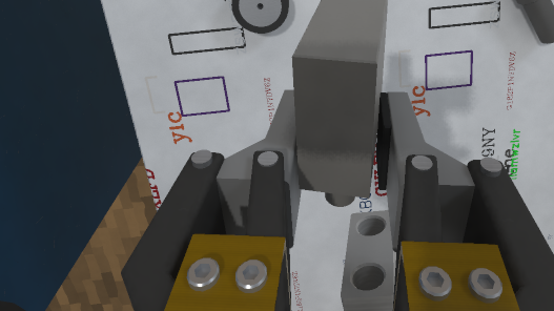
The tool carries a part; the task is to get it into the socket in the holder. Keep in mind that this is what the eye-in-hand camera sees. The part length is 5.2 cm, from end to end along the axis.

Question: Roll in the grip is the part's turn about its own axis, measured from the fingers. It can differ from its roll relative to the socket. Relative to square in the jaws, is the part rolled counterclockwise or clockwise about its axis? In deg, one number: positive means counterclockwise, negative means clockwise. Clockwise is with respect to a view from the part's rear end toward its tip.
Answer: -7

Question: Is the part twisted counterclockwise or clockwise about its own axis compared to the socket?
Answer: clockwise

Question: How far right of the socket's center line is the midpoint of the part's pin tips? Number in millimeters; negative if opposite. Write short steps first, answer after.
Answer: Tip at (345,167), socket at (369,248)
Gap along the axis ≈ 28.9 mm
Pushed straight in, it lands at (362,245)
Its miss has a component of 6.4 px left
Scale that way ≈ 3.06 px/mm
Offset = 6.4 / 3.06 = 2.1 mm
Answer: -2.1

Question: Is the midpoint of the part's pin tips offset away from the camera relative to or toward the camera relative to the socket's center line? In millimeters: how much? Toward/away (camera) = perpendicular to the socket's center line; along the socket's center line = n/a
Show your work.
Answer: Tip at (345,167), socket at (369,248)
Gap along the axis ≈ 28.9 mm
Pushed straight in, it lands at (362,245)
Its miss has a component of 4.8 px away from the camera
Scale that way ≈ 2.13 px/mm
Offset = 4.8 / 2.13 = 2.3 mm
Answer: away, 2.3 mm

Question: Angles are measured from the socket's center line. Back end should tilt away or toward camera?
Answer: away

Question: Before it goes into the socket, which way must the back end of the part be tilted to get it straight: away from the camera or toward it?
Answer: The back end must be tilted 16° away from the camera.

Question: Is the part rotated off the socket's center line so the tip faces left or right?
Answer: left

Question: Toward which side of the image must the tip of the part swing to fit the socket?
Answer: Right
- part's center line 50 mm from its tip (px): (348,22)
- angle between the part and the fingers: 90°
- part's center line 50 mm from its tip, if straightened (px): (312,12)
